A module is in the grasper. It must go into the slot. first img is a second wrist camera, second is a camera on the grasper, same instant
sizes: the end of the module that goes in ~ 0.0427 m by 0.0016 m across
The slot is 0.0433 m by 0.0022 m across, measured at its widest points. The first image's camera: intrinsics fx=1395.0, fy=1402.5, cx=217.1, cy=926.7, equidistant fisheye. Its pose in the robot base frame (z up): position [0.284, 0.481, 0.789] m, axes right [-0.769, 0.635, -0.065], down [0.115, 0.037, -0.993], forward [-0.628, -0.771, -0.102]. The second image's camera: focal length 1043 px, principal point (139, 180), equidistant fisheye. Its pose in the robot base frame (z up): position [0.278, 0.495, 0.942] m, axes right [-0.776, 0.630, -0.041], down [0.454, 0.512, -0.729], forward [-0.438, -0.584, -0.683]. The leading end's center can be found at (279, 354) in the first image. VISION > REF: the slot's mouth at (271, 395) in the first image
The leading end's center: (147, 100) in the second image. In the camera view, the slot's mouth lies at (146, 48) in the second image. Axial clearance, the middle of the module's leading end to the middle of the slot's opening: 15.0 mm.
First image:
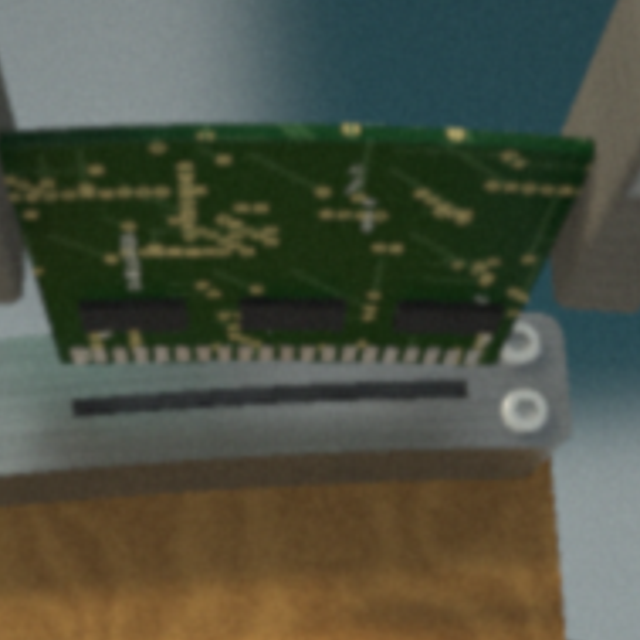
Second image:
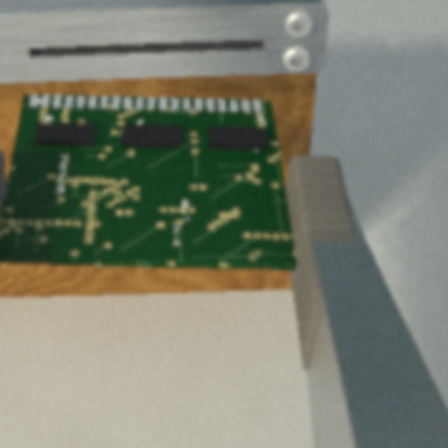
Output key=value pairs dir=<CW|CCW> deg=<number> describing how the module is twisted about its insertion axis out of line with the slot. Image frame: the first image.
dir=CW deg=3.5

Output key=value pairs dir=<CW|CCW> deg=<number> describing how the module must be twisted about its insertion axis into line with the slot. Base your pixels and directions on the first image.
dir=CCW deg=3.5

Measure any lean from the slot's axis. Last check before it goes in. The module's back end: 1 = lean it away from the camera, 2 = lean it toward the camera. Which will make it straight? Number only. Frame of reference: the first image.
2

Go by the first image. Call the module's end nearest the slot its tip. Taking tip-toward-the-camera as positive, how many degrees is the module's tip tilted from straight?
5.2 degrees
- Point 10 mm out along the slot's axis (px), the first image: (276, 368)
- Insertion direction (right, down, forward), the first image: [-0.01, -0.10, 0.99]
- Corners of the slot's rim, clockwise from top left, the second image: (28, 48), (264, 40), (264, 49), (30, 57)
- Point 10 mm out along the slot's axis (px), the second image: (147, 81)
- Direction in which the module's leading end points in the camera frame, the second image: [0.01, -0.61, 0.79]
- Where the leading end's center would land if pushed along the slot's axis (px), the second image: (146, 48)
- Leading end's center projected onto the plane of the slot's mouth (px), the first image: (271, 396)

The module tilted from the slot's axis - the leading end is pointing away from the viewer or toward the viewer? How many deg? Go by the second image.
Away, 5.5 degrees

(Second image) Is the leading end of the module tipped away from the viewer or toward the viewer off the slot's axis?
Away

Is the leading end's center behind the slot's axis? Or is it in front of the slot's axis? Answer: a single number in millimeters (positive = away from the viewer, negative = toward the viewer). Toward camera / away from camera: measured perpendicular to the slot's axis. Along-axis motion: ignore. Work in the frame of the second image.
0
